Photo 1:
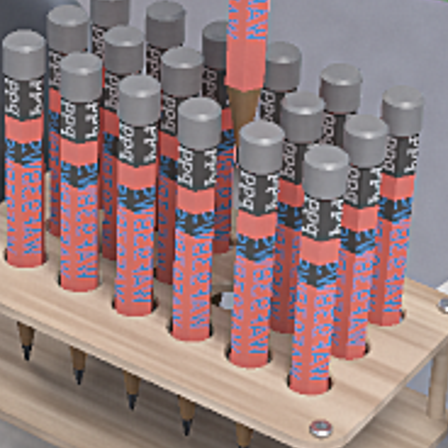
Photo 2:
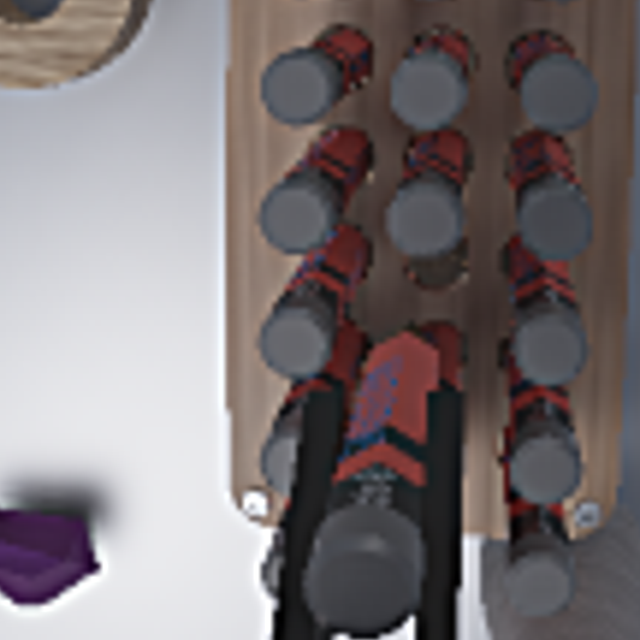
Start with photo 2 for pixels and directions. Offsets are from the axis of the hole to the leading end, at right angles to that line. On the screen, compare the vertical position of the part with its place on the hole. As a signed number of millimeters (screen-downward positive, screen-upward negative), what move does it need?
-2 mm
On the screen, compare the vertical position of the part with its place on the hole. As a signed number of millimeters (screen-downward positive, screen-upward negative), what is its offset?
+2 mm
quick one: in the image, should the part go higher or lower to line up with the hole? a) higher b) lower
a
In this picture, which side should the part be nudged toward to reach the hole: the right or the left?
It should be nudged toward the right.
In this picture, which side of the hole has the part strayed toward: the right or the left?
It has strayed toward the left.
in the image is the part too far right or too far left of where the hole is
too far left
